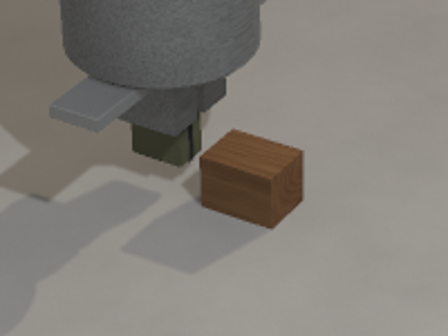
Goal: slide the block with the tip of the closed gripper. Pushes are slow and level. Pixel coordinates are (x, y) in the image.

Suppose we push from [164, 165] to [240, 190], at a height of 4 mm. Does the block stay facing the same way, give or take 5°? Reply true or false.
true
